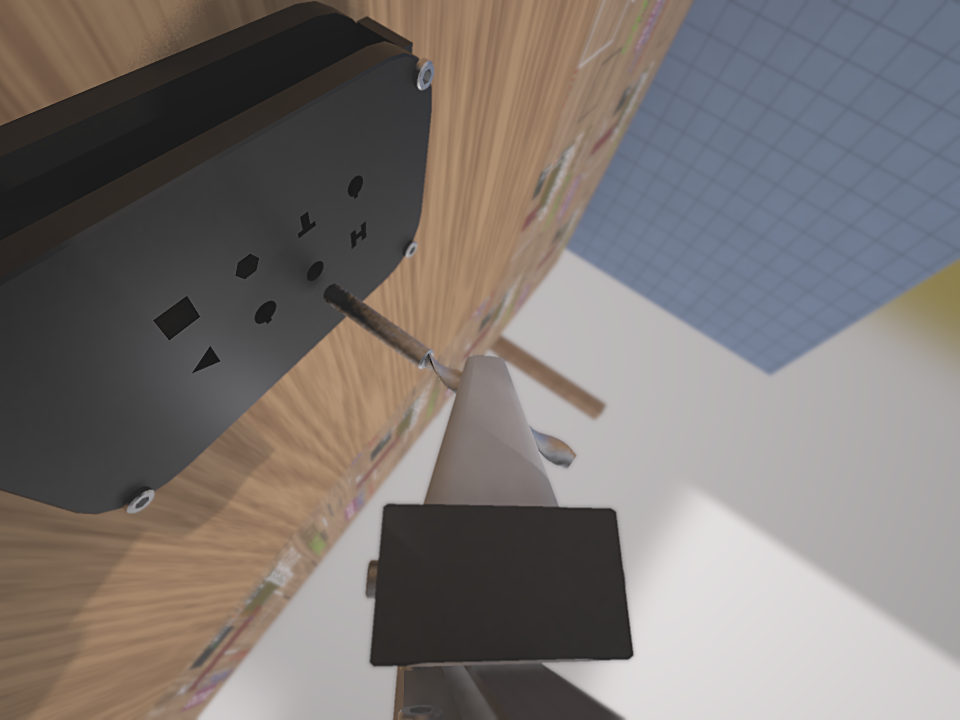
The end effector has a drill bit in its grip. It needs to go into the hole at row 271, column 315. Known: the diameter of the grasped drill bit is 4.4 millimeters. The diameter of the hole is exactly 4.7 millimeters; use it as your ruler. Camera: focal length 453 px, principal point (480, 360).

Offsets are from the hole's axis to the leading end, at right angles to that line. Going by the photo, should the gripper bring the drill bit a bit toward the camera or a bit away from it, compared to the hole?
A bit toward the camera, 6.0 mm.
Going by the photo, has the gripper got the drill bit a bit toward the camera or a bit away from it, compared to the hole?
A bit away from the camera, 6.0 mm.
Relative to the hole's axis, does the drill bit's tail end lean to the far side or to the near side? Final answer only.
Near side
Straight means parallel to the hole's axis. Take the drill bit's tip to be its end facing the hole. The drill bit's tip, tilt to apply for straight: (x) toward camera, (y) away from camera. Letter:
x
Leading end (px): (330, 291)
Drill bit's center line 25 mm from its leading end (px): (419, 355)
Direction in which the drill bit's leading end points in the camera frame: [-0.80, -0.54, 0.28]
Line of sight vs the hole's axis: 61°
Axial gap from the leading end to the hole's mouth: 2.0 mm
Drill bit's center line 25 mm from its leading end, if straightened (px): (425, 357)
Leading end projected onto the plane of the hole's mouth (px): (322, 286)
